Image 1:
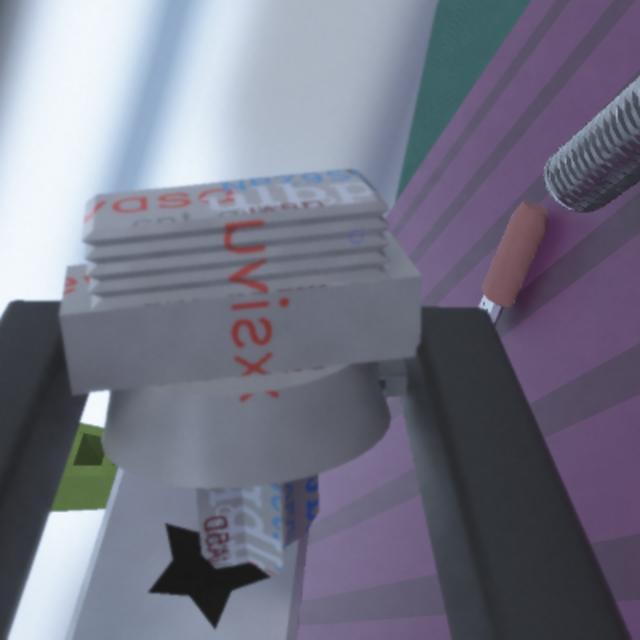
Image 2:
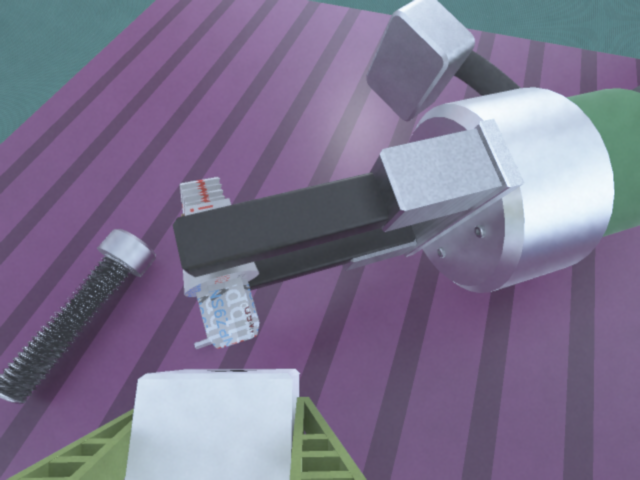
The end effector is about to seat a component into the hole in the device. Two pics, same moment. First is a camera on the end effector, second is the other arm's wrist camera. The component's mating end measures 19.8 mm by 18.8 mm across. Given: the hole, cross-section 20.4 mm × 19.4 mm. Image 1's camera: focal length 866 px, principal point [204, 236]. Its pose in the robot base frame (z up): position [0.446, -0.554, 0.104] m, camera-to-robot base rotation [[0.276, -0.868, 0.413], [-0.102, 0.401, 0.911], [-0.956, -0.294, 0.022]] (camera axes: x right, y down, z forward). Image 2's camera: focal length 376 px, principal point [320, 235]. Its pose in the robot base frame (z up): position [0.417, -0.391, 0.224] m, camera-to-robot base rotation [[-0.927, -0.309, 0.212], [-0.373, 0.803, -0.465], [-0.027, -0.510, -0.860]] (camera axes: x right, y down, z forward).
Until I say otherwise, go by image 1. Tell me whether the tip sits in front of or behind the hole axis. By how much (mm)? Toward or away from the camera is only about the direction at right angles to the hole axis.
In front, 1.0 mm
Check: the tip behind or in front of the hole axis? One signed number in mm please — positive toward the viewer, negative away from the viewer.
+1.0
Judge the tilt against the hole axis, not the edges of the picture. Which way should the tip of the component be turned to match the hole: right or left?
Left
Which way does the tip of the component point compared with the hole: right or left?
Right
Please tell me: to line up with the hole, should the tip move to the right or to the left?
Left
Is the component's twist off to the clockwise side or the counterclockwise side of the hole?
counterclockwise
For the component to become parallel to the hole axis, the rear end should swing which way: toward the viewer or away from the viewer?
Toward
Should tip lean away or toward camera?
away
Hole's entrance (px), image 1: [207, 565]
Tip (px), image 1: [254, 541]
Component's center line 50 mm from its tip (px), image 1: [234, 252]
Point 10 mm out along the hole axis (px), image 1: [205, 534]
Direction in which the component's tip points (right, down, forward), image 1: [0.08, 0.92, 0.40]
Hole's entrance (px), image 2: [233, 370]
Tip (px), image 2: [238, 342]
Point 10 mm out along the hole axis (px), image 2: [234, 340]
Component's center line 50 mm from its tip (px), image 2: [204, 216]
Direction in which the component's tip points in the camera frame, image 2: [0.31, 0.94, -0.18]
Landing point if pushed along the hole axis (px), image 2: [236, 370]
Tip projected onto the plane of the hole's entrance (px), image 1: [253, 571]
